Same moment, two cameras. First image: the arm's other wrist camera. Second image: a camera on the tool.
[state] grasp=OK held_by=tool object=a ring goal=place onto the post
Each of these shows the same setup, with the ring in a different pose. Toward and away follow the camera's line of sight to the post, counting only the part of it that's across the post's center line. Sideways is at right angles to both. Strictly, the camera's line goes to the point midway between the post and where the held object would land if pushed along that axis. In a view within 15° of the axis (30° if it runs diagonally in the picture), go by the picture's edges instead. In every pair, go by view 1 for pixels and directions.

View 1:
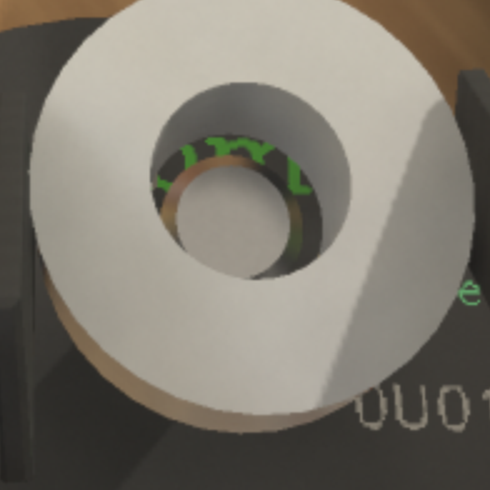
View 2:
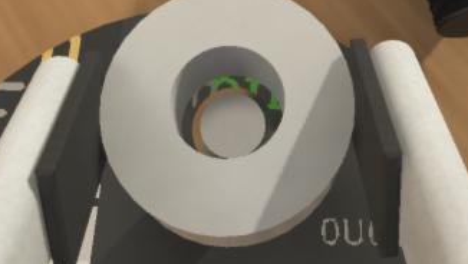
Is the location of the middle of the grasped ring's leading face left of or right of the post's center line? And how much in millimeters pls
0.0 mm
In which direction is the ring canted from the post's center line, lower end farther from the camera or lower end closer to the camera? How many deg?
0°

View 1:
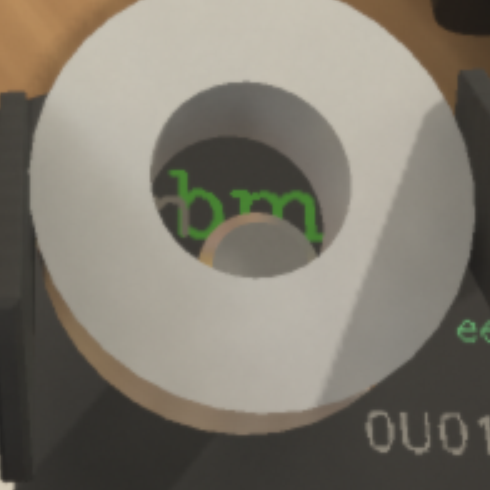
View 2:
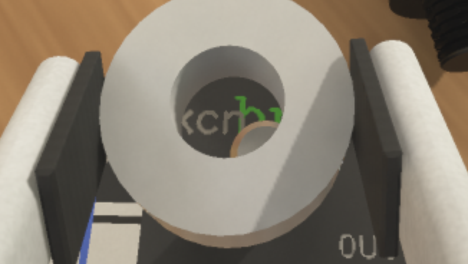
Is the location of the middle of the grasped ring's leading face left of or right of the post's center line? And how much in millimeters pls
4.9 mm left
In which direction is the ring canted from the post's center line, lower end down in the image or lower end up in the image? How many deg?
0°
